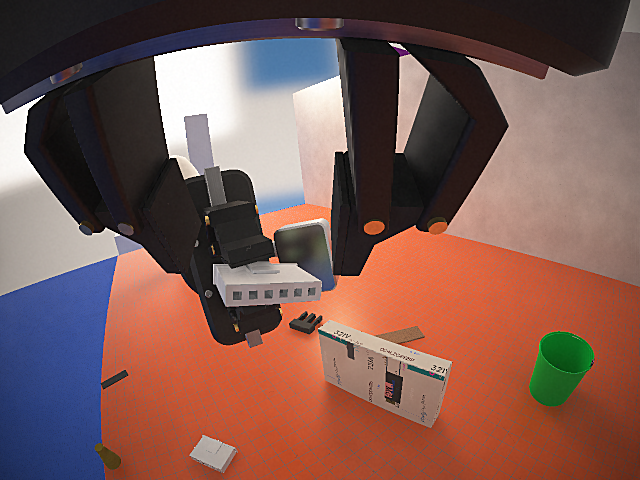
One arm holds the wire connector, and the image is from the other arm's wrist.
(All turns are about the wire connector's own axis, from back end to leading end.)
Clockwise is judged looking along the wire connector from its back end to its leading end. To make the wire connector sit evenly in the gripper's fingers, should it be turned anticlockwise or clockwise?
clockwise
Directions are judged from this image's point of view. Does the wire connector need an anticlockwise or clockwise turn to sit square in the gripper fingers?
anticlockwise
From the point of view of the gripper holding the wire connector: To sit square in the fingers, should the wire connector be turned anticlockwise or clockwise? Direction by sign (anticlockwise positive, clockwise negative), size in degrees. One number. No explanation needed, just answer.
-15
